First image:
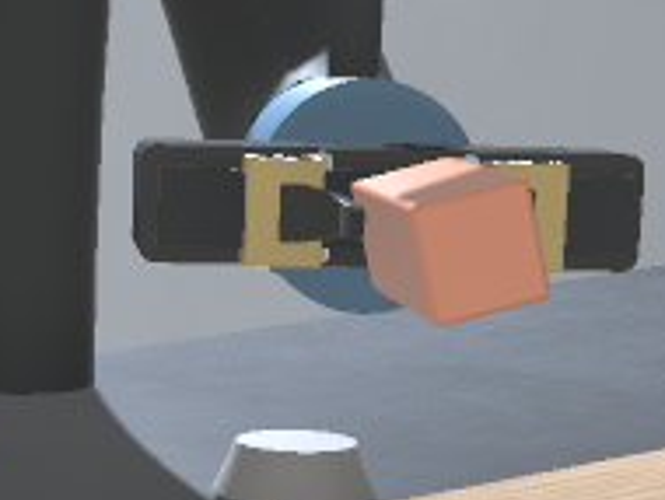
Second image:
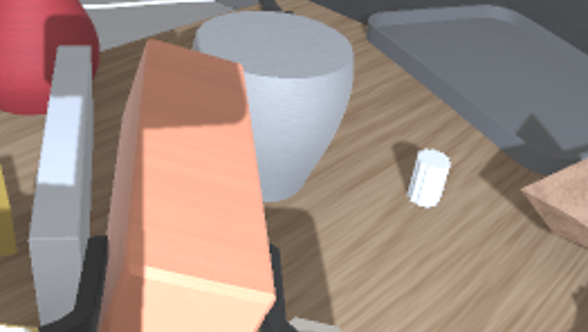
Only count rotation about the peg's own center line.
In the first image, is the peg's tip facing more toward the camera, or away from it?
Toward
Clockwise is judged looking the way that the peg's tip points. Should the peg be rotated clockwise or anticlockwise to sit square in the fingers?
Anticlockwise
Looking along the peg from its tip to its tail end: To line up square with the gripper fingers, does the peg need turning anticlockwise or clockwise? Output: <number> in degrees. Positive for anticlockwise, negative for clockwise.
-15.4
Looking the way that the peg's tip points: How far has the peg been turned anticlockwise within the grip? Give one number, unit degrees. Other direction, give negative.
-15.4
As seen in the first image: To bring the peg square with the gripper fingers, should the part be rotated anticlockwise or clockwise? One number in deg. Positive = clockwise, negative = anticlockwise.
+15.4
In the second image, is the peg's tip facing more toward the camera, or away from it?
Away
